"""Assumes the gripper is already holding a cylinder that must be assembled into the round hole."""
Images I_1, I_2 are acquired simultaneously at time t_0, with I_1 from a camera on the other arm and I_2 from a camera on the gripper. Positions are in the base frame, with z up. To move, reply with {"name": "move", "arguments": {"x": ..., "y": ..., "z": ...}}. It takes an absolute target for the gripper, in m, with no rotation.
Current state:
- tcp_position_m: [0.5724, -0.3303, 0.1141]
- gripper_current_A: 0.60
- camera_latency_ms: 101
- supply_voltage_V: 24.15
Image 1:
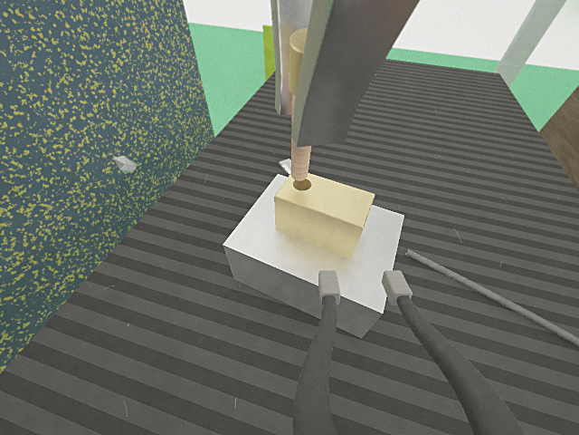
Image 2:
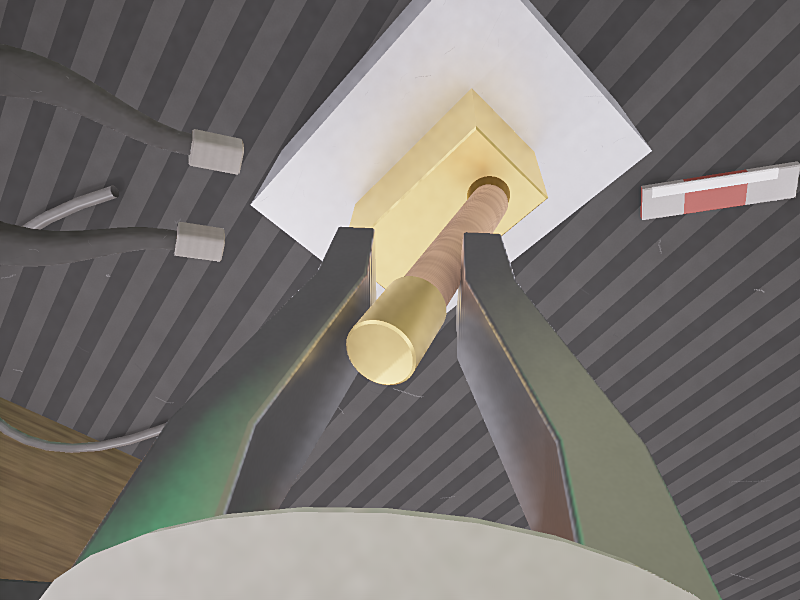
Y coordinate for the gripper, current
-0.3303 m
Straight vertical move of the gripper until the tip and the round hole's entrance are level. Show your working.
Now at [0.5724, -0.3303, 0.1141]
Move by [0.0000, 0.0000, -0.0096]
x: 0.5724 + 0.0000 = 0.5724
y: -0.3303 + 0.0000 = -0.3303
z: 0.1141 - 0.0096 = 0.1045
So: {"name": "move", "arguments": {"x": 0.5724, "y": -0.3303, "z": 0.1045}}
